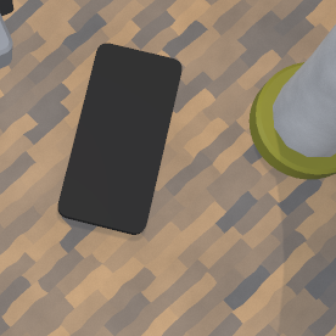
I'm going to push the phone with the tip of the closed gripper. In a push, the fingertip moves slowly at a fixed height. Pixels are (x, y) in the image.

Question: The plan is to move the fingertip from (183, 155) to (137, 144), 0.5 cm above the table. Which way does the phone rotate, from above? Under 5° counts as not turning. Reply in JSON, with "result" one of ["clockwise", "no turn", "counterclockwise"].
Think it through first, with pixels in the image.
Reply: In the image, it goes mostly left.
The center of mass is at (120, 137).
The push's line passes through the center of mass.
Pushing left, through the center of mass, slides it with almost no turn.
Answer: {"result": "no turn"}
